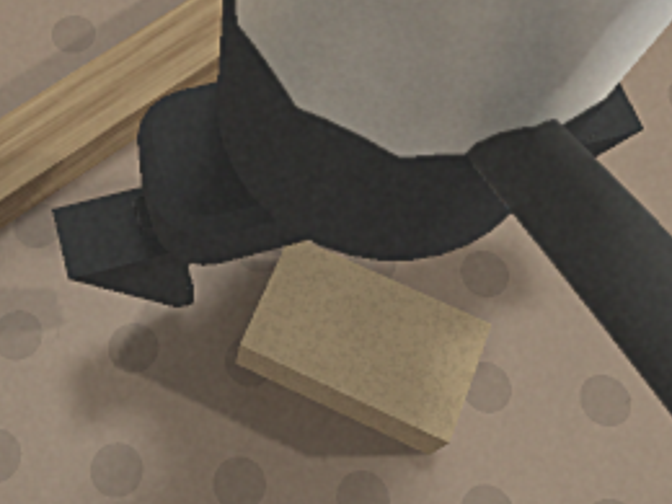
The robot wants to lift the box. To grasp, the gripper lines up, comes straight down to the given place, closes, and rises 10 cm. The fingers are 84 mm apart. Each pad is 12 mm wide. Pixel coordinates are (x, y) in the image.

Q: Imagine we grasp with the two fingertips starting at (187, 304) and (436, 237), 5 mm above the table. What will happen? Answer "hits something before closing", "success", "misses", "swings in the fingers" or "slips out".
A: slips out
